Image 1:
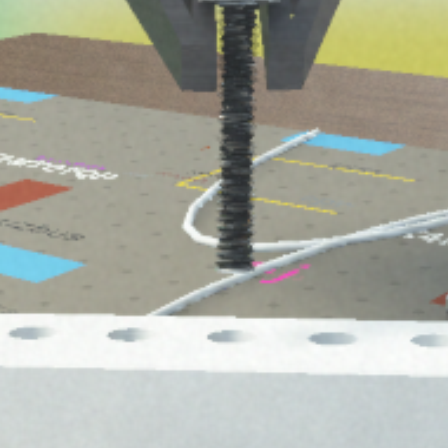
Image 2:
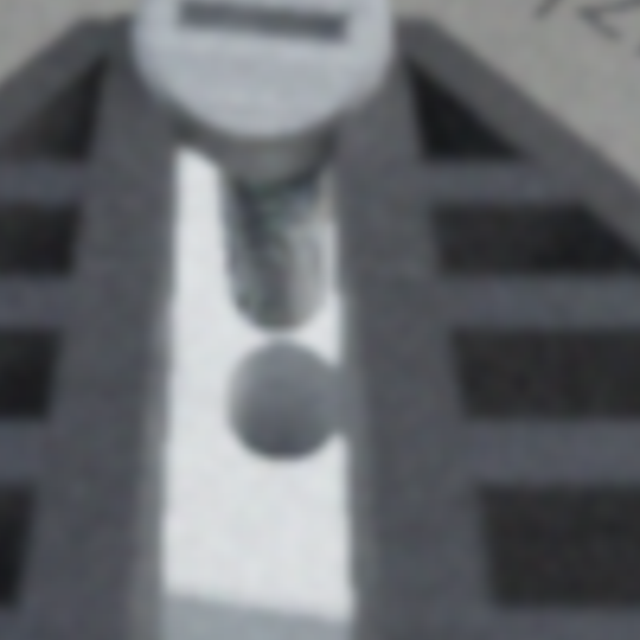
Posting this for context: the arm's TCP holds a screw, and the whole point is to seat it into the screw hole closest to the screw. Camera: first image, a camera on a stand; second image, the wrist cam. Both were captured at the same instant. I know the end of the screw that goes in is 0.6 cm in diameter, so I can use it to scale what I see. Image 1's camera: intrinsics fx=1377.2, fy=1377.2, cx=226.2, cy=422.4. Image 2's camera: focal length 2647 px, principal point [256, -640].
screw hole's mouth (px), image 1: [231, 336]
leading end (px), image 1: [234, 271]
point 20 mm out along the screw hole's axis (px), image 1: [231, 201]
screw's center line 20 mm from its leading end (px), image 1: [237, 129]
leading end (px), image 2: [279, 286]
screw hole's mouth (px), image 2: [283, 400]
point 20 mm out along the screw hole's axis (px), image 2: [286, 261]
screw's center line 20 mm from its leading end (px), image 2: [271, 174]
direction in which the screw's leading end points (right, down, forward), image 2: [0.03, 0.57, 0.82]
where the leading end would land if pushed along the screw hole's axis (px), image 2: [277, 356]
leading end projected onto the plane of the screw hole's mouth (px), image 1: [235, 341]

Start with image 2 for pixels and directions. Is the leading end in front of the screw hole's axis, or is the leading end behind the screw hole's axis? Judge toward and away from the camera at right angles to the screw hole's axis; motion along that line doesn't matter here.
behind

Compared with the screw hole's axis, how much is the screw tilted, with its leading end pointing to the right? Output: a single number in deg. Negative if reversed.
1

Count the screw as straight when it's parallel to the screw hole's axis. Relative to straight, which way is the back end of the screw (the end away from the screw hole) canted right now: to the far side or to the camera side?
Camera side

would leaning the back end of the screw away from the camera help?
yes
